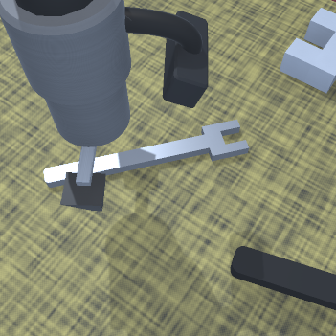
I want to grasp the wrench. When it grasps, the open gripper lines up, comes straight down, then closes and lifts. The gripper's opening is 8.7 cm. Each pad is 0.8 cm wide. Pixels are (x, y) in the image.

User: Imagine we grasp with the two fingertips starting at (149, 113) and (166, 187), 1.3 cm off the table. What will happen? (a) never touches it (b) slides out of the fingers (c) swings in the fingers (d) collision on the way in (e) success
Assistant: a
